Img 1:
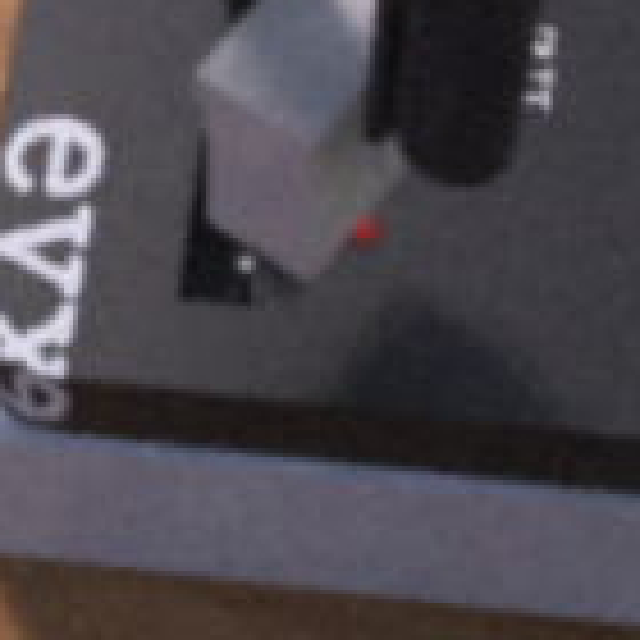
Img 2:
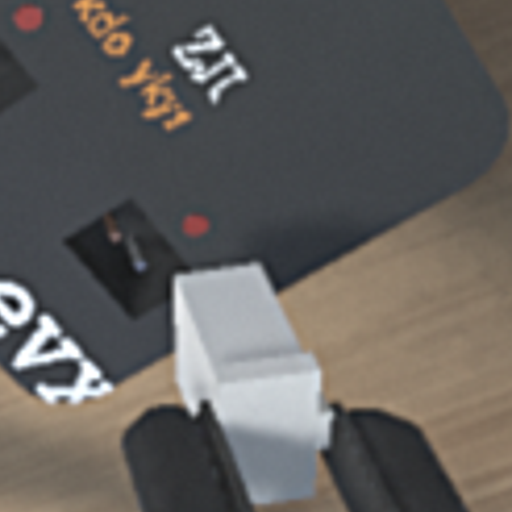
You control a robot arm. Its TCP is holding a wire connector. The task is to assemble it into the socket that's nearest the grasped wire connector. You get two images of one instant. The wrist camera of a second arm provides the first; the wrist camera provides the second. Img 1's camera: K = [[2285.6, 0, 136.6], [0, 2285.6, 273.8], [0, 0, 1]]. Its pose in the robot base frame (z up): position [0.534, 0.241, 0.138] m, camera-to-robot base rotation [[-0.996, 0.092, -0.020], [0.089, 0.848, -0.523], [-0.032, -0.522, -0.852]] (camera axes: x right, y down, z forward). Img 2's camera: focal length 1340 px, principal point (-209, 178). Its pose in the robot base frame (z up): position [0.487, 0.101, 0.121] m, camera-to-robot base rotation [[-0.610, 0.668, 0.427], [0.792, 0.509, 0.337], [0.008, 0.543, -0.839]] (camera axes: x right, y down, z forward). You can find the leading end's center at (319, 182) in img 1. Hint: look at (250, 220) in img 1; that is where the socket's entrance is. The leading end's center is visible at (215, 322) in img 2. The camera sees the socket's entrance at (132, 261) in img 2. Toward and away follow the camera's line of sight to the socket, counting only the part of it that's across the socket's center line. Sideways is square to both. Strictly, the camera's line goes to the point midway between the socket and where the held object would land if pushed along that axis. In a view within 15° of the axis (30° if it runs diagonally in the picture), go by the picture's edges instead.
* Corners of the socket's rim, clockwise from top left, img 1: (201, 131), (320, 143), (301, 312), (176, 300)
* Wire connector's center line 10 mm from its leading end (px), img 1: (326, 72)
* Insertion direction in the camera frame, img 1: [0.03, 0.52, 0.85]
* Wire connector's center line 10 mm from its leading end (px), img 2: (251, 404)
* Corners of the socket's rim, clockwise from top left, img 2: (61, 240), (131, 197), (201, 281), (133, 321)
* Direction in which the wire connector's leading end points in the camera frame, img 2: [-0.01, -0.54, 0.84]
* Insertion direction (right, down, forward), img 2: [-0.01, -0.54, 0.84]
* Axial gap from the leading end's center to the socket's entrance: 8.9 mm
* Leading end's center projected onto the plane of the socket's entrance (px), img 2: (188, 258)
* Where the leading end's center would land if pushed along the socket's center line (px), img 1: (313, 268)
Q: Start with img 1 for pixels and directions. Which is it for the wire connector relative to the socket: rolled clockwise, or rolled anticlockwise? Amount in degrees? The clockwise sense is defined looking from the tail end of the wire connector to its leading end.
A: 29 degrees clockwise
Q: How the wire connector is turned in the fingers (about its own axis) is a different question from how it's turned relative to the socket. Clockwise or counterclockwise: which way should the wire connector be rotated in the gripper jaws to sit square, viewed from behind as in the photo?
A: Clockwise
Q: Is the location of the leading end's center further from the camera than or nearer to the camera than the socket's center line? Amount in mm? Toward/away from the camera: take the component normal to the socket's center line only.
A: 3.2 mm nearer
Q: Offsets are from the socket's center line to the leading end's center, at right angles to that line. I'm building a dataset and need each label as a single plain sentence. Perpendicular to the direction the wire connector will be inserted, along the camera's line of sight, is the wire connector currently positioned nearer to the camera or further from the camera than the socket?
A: It is positioned nearer to the camera.
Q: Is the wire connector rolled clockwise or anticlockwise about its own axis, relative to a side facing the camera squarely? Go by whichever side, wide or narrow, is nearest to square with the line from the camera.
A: Clockwise
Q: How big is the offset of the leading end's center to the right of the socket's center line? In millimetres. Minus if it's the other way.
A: 3.8
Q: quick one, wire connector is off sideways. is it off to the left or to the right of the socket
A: to the right
